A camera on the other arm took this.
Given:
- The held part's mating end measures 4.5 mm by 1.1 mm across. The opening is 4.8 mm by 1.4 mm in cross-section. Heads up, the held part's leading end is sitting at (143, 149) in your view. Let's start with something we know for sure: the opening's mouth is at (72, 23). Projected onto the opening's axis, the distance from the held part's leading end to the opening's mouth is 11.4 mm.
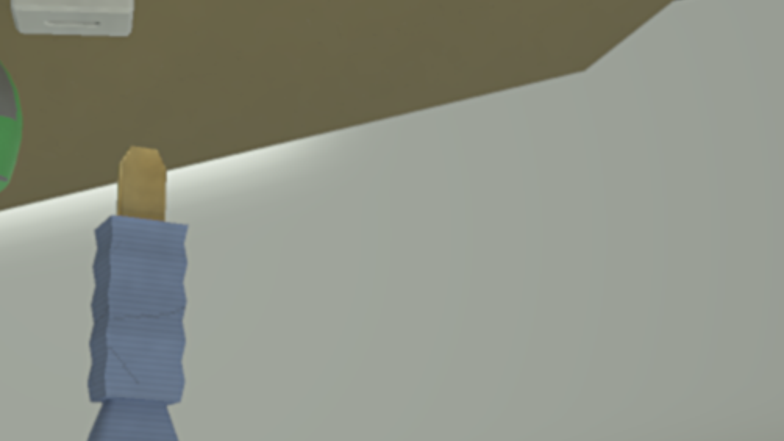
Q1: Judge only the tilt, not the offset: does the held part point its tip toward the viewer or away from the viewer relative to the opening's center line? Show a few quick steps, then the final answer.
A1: If it were straight, the held part would be seen about 79° from end-on
It's seen about 70° from end-on
Its back end leans 79 - 70 = 9° toward the viewer, so its tip points away from the viewer
Final answer: away

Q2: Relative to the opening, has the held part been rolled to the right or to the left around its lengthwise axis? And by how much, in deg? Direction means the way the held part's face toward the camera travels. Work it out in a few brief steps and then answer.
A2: Across its tip, its midline runs from (129, 147) to (157, 151)
Matched to the opening, that would run from (128, 148) to (158, 149)
So it's rolled about 17° to the right
Final answer: 17° right
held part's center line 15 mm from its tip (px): (137, 313)
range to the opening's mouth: 10.1 cm
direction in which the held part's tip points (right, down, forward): [0.04, -0.96, 0.27]
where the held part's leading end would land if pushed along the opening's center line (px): (146, 25)
